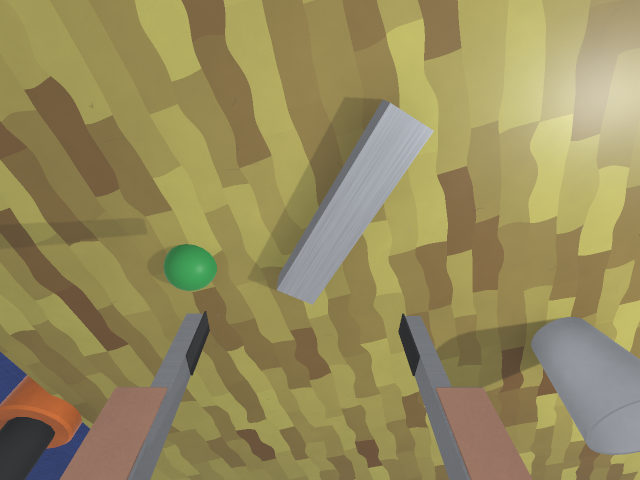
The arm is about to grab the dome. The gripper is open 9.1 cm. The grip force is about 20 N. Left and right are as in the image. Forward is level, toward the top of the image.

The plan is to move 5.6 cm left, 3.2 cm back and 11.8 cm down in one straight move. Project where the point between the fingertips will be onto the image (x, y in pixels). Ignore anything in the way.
(243, 251)

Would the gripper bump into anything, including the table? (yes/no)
yes
